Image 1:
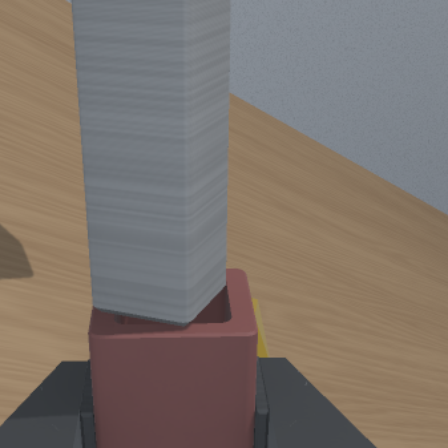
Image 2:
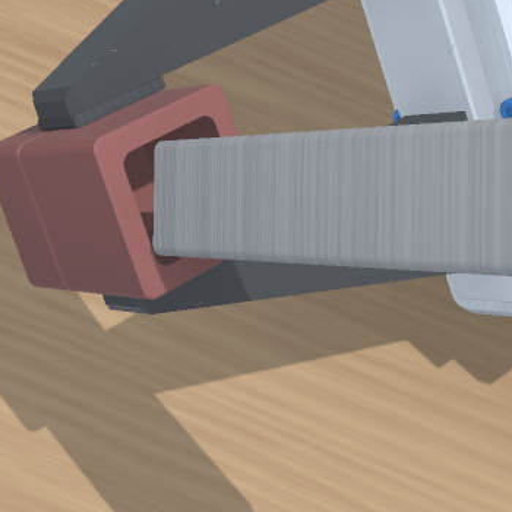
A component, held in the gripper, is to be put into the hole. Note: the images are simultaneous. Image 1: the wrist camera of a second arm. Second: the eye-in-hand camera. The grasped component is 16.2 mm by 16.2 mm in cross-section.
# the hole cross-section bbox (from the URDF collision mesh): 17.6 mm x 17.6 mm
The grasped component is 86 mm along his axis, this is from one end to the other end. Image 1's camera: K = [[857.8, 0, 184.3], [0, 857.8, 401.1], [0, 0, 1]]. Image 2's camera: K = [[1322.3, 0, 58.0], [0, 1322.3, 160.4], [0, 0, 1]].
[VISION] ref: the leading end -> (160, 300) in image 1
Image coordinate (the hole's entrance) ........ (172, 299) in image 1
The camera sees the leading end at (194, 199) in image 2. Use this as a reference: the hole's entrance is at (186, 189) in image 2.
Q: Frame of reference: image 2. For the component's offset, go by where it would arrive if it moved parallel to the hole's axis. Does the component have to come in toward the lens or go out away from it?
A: in

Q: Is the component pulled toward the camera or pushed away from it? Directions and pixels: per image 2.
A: pushed

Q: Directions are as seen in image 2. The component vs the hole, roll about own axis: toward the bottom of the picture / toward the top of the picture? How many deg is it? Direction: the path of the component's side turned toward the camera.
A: 24.2° up

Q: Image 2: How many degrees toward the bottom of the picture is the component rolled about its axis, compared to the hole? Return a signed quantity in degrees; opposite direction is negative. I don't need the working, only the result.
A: -24.2
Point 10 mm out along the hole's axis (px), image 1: (171, 237)
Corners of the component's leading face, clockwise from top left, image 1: (99, 311), (139, 277), (219, 290), (184, 326)
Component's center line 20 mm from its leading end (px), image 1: (157, 172)
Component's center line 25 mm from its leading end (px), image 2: (312, 198)
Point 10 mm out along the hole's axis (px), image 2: (229, 189)
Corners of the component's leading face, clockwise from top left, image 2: (156, 149), (233, 153), (232, 247), (154, 247)
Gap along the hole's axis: 0 mm
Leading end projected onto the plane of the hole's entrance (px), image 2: (194, 199)
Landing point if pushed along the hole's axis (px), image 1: (160, 301)
